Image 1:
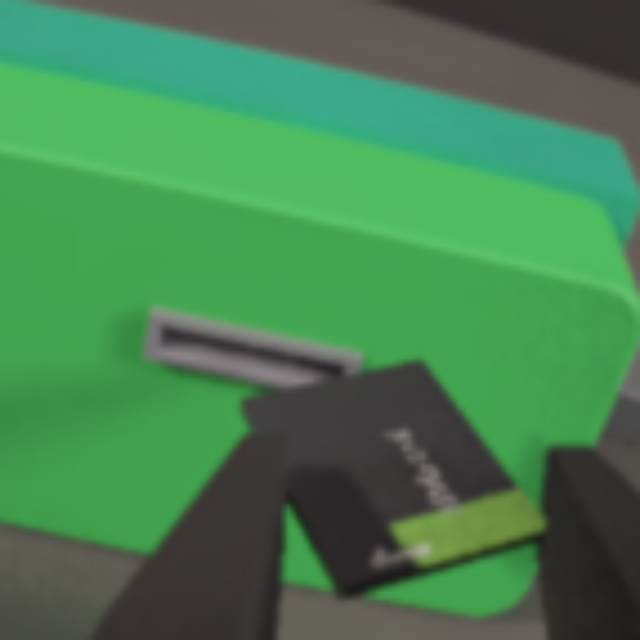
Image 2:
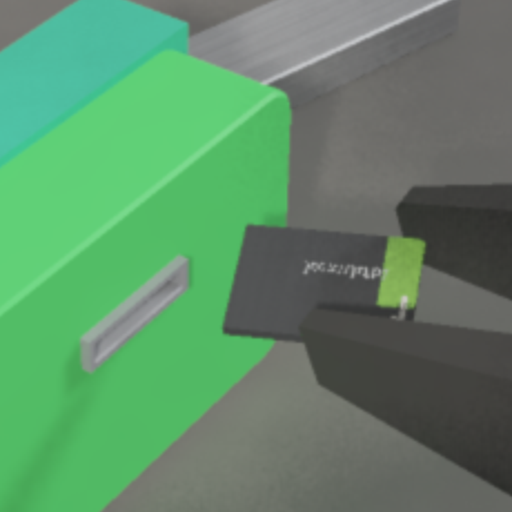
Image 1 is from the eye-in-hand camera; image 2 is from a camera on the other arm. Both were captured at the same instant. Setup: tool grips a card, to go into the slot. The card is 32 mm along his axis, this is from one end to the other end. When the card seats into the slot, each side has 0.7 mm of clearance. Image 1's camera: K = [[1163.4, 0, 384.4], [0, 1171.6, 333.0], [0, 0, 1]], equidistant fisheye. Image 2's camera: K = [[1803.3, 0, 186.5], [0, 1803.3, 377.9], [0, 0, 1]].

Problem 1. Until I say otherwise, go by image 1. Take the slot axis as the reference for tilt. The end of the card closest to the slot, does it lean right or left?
It leans left.
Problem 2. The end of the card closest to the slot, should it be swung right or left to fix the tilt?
It should be swung right.
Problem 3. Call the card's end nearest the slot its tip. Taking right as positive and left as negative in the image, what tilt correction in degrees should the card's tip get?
24°
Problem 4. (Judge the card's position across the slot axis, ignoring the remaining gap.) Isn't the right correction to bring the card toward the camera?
No
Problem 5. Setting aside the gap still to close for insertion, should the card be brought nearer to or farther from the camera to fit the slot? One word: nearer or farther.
farther
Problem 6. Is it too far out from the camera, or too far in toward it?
Too far in toward the camera, 7 mm.
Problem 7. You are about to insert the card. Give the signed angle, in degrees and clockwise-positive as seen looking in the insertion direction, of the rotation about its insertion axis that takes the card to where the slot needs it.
+12°
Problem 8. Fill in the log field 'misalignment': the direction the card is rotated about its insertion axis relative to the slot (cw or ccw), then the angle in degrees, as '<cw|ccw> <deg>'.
ccw 12
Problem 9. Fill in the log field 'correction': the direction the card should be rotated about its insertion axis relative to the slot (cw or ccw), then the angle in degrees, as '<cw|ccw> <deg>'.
cw 12
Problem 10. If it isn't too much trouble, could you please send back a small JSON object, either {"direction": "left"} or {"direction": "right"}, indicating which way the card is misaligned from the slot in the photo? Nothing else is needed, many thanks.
{"direction": "right"}
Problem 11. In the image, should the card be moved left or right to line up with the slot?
Left
